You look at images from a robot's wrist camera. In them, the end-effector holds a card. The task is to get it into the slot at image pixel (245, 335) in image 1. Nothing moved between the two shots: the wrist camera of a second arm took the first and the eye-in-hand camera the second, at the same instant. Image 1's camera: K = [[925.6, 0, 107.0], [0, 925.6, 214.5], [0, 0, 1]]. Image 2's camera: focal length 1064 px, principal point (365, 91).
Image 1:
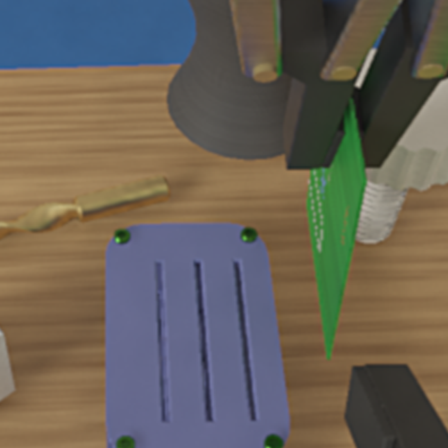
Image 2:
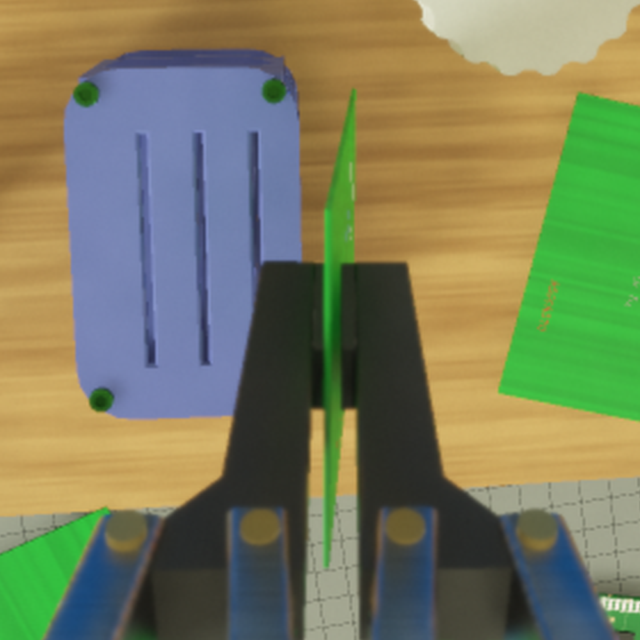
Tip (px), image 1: (317, 278)
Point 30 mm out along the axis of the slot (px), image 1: (256, 281)
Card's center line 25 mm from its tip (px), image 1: (324, 233)
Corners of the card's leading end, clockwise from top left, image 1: (306, 208), (309, 208), (329, 356), (326, 356)
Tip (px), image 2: (352, 209)
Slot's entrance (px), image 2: (257, 248)
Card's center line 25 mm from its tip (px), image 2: (347, 248)
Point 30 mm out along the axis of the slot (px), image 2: (251, 293)
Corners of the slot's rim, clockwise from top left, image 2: (250, 135), (257, 135), (263, 358), (256, 358)
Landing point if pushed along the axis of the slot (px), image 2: (349, 195)
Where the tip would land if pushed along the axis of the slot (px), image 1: (310, 300)

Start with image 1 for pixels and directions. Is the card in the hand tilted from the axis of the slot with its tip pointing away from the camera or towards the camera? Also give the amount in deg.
3.8 degrees away

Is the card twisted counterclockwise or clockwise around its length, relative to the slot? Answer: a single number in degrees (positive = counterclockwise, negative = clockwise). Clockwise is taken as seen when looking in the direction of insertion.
-1.1

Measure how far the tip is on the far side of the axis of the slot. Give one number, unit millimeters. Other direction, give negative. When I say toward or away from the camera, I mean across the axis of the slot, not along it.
18.5

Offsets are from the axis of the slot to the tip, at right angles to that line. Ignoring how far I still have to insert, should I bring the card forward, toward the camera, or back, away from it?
I should bring it forward.

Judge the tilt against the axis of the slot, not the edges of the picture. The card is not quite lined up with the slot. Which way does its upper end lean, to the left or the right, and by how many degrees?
To the left, 4.4°

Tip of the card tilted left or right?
Right

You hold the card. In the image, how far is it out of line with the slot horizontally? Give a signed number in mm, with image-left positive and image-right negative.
-16.4 mm

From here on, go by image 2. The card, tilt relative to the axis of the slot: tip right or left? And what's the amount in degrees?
5.4 degrees right
